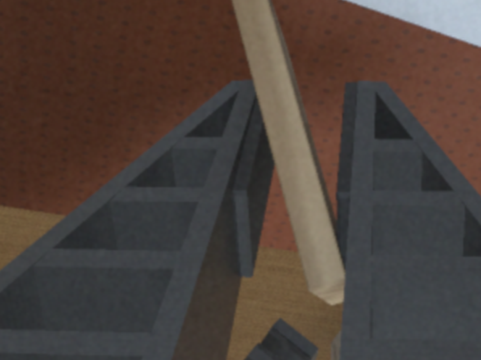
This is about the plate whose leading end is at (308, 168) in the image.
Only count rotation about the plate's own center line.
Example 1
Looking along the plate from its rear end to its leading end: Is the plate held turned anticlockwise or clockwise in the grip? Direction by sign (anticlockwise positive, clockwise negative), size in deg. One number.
18
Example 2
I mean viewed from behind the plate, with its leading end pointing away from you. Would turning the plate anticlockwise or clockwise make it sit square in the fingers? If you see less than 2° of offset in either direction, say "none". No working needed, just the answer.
Clockwise
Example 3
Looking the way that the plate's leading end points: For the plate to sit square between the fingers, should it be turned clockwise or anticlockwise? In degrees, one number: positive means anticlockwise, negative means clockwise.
-18
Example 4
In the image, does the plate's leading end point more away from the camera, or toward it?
Away
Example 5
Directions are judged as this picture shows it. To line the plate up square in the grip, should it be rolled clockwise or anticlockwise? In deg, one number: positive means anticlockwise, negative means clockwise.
-18
